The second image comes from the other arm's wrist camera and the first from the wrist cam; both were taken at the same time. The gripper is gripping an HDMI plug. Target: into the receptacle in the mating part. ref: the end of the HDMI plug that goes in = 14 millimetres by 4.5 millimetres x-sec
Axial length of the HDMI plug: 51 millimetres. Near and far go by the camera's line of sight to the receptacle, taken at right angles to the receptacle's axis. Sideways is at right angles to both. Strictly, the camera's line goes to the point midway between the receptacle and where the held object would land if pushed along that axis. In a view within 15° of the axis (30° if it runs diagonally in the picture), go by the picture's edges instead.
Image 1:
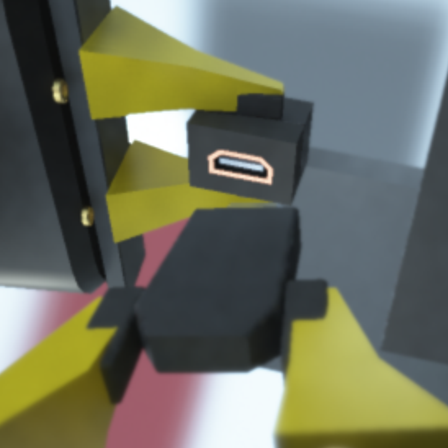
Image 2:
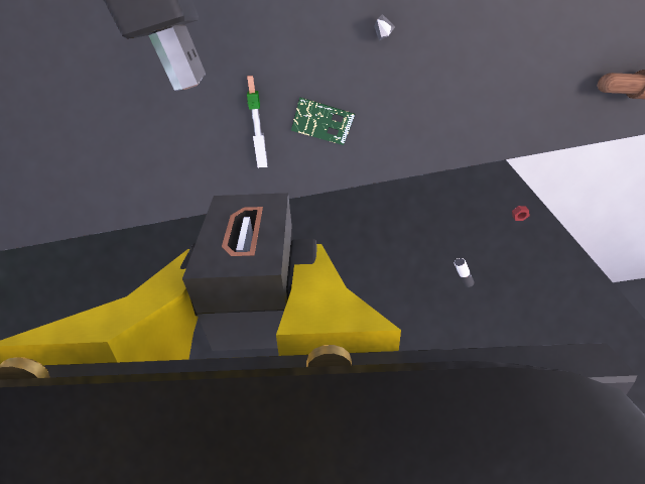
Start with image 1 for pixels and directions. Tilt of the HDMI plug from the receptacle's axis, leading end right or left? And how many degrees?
left, 1 degree
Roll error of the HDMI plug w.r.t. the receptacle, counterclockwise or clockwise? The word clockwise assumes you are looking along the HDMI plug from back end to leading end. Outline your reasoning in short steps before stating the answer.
Across its leading end, its midline runs from [222, 212] to [288, 211]
Matched to the receptacle, that would run from [222, 207] to [288, 217]
So it's rolled about 10° counterclockwise
Final answer: counterclockwise
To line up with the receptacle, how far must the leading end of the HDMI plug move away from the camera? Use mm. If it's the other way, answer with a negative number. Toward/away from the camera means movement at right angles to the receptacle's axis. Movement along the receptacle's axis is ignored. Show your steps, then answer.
Image 1: leading end at [255, 212], receptacle at [240, 166]
Image 2: leading end at [191, 83], receptacle at [242, 229]
Let g be the gap along the axis, d the offset away from image 1's camera, and s the offset to the right in image 1
s ≈ 7.6 mm
In image 1 it looks 6.9 mm out along the axis: 0.57 g + 0.82 d - 0.04 s = 6.9
In image 2 it looks 28.6 mm out along the axis: 0.8 g - 0.36 d + 0.48 s = 28.6
Solving: g = 26.8 mm, d = -9.8 mm
Final answer: 9.8
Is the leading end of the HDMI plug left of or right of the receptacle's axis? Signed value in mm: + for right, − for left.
7.6
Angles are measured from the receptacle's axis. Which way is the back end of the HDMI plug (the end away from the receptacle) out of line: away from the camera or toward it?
Toward it
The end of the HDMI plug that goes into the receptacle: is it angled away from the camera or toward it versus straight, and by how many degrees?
Away from the camera, 14°
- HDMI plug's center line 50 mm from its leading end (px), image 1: [201, 351]
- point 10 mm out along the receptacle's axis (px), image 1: [229, 186]
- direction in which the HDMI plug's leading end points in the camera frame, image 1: [0.04, -0.52, 0.86]
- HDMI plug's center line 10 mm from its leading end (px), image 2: [163, 21]
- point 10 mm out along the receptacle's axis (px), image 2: [233, 189]
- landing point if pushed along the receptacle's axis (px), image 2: [221, 202]
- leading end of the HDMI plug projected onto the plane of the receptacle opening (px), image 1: [282, 151]
